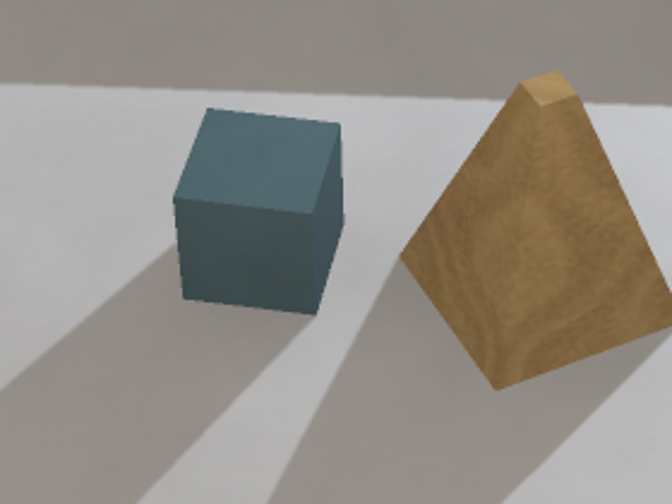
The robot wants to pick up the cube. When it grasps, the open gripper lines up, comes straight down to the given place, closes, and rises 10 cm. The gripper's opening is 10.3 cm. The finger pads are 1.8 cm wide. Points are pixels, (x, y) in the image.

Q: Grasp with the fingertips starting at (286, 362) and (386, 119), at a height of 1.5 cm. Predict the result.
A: It's held firmly, and lifts cleanly.
